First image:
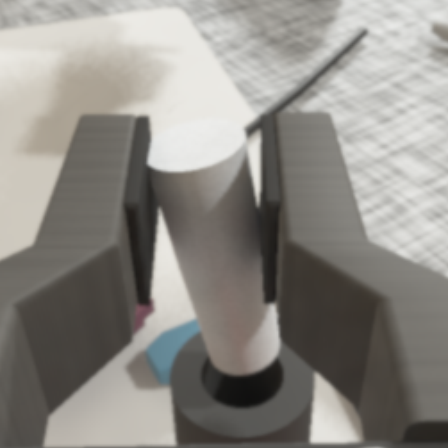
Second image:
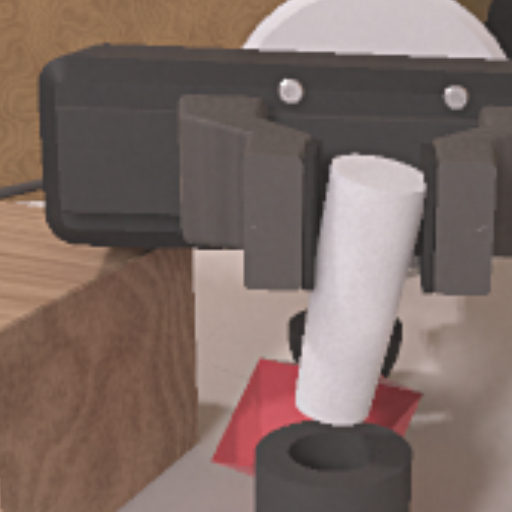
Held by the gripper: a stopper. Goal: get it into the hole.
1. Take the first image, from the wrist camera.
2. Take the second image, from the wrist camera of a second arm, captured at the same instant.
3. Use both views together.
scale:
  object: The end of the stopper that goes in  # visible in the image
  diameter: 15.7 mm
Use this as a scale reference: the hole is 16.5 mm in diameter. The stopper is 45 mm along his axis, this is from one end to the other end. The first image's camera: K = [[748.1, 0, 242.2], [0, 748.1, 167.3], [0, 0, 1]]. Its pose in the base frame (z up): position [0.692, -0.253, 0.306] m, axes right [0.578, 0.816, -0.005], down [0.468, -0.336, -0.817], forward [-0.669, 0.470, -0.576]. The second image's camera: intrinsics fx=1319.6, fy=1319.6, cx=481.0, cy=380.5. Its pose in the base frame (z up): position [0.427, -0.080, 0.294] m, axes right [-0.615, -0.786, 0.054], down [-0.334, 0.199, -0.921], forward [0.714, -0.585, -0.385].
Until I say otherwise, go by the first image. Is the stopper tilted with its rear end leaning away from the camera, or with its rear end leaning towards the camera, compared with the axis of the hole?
away
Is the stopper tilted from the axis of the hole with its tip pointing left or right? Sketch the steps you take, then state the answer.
Tip at [244, 347]
30 mm back along its center line: [213, 219]
If it were straight, that would be at [243, 226]
The difference has a component of 31.2 px left
At about 5.93 px/mm, that's 31.2 / 5.93 = 5.3 mm
Its rear end leans asin(5.3 / 30) = 10° that way, so its tip points right
Final answer: right
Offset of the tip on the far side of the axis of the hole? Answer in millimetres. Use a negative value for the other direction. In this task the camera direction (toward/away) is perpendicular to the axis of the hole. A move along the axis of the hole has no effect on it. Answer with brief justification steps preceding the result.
The first image: tip at [244, 347], hole at [242, 373]
The second image: tip at [332, 405], hole at [333, 451]
Let g be the gap along the axis, d the offset away from the first image's camera, and s the offset to the right in the first image
s ≈ 0.5 mm
In the first image it looks 4.8 mm out along the axis: 0.63 g + 0.77 d = 4.8
In the second image it looks 8.2 mm out along the axis: 0.9 g - 0.44 d + 0.02 s = 8.2
Solving: g = 8.7 mm, d = -0.9 mm
Final answer: -0.9
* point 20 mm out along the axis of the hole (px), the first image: [241, 301]
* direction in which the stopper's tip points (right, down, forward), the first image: [0.18, 0.85, 0.50]
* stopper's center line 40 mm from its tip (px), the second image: [375, 201]
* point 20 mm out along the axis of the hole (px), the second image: [335, 349]
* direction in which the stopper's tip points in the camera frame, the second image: [-0.23, 0.87, 0.44]
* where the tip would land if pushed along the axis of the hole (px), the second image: [331, 448]
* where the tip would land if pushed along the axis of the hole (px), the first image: [244, 377]
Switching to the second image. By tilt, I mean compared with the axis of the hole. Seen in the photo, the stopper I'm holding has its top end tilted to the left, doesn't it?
No
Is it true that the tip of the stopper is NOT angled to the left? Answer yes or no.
no
